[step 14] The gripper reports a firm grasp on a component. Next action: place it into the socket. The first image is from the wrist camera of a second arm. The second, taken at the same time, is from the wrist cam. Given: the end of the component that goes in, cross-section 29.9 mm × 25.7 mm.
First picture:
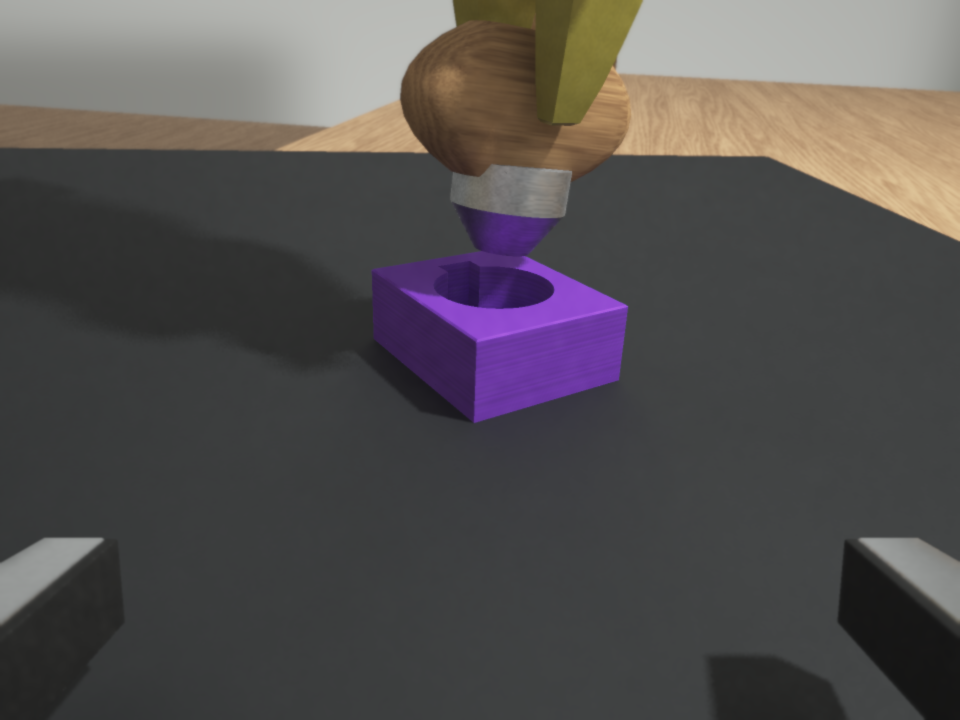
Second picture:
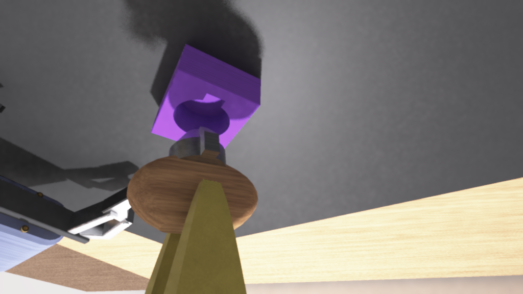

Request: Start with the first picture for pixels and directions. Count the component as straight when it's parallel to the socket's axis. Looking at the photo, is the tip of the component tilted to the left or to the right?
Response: To the left.

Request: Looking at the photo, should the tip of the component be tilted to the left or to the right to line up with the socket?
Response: To the right.

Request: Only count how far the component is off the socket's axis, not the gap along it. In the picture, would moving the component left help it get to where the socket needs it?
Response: Yes

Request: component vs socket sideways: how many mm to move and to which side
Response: 1.3 mm, left

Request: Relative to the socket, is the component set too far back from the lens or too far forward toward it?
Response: Too far forward toward the lens, 1.8 mm.

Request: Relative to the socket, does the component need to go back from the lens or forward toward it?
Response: Back from the lens, 1.8 mm.

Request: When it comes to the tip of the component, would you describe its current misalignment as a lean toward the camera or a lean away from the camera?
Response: Toward

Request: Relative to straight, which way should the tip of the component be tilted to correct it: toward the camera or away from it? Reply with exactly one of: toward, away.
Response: away

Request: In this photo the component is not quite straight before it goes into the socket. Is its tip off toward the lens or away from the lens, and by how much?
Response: Toward the lens, 7°
